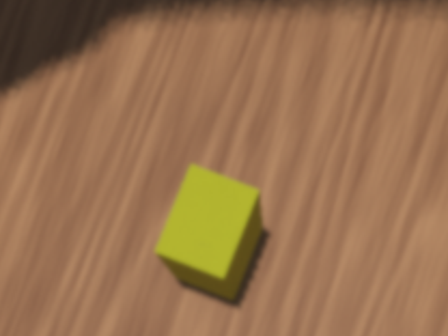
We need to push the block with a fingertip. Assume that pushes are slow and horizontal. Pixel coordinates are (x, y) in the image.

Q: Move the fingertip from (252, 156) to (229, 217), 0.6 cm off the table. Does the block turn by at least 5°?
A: No.
